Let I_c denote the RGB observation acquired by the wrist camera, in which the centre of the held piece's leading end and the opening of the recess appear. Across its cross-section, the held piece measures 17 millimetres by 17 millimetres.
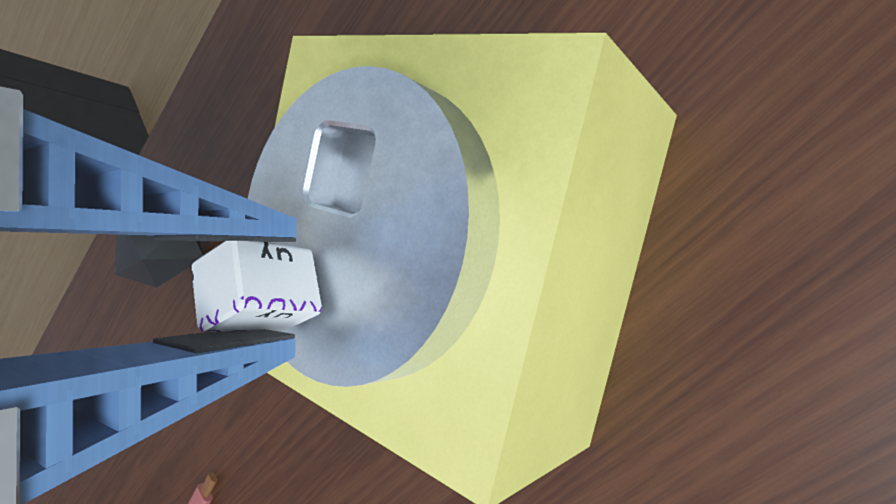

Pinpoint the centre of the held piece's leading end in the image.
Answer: [296, 291]
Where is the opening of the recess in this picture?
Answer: [337, 167]
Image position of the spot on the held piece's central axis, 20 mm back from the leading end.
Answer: [224, 285]
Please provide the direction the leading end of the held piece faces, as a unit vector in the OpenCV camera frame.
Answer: [0.57, 0.13, 0.81]
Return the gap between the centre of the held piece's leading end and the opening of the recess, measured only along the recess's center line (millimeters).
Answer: 1.8 mm
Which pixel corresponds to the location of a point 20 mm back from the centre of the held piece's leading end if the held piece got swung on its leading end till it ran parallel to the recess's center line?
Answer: [223, 290]
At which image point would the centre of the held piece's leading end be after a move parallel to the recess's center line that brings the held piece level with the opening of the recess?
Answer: [302, 291]
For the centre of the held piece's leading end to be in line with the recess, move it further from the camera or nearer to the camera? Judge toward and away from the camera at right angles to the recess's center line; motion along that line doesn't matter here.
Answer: Nearer
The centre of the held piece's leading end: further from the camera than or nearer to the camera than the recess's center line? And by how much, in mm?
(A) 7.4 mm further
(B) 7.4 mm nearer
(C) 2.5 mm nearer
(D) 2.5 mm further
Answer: A
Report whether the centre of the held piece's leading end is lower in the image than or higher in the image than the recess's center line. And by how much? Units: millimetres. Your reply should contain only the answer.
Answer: Lower, 31.9 mm
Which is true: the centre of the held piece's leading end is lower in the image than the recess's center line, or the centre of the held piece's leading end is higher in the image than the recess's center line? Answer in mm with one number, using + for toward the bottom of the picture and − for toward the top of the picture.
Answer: 31.9
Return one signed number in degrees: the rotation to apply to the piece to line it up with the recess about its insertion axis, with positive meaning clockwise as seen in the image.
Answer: 36
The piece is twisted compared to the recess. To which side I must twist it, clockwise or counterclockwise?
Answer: Clockwise
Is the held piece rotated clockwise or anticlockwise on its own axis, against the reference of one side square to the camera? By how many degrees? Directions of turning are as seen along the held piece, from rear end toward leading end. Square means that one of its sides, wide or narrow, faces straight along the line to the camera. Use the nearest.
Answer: Anticlockwise, 23°
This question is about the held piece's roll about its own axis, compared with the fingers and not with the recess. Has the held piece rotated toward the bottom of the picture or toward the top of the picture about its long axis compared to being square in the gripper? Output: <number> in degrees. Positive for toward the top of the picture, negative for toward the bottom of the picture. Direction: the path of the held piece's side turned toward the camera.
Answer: 23
